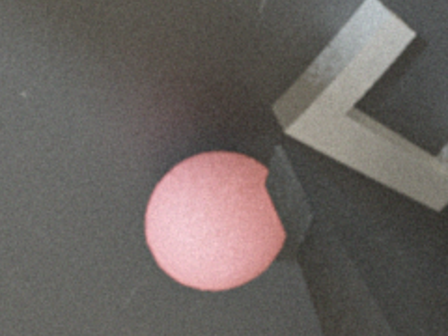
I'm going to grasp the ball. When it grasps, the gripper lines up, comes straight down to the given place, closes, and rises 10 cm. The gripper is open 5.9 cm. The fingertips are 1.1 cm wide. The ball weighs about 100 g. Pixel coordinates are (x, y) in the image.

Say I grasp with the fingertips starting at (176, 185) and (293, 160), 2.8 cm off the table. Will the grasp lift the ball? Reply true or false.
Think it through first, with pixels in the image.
Way in: a finger hits the ball at (187, 234).
Answer: false
